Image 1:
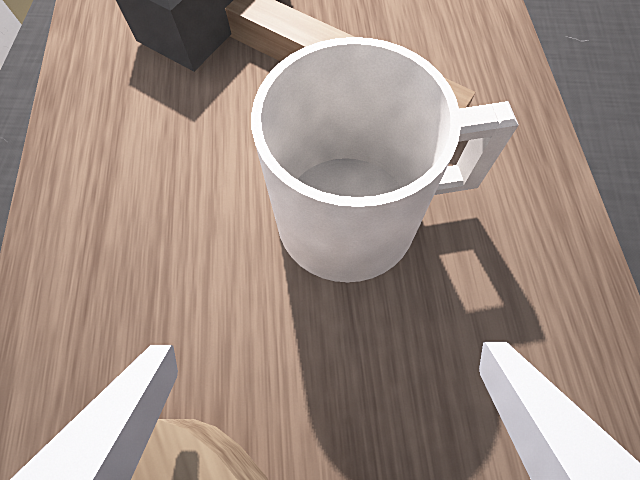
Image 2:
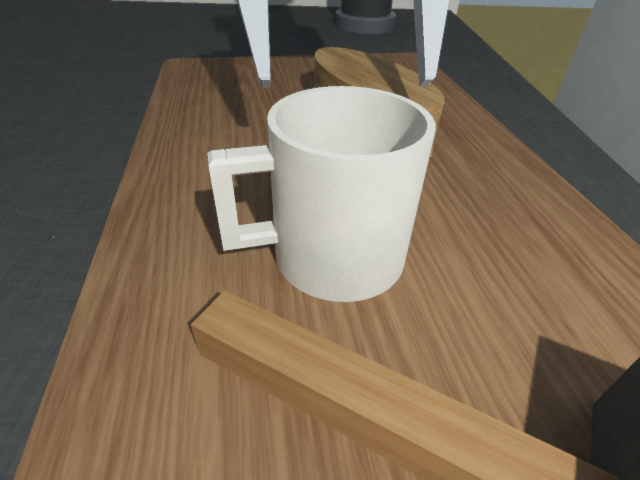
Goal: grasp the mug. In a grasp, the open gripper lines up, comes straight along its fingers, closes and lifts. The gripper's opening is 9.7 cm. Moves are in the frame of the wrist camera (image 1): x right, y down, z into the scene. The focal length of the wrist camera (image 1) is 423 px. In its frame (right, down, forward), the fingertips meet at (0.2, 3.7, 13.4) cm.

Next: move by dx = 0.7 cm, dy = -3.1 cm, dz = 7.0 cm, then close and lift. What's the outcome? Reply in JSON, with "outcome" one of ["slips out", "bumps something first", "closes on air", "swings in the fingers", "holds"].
{"outcome": "slips out"}

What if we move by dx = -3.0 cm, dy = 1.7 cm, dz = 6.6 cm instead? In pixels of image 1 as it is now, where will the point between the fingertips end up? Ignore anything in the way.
(261, 355)

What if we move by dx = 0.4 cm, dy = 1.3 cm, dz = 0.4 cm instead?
(339, 392)
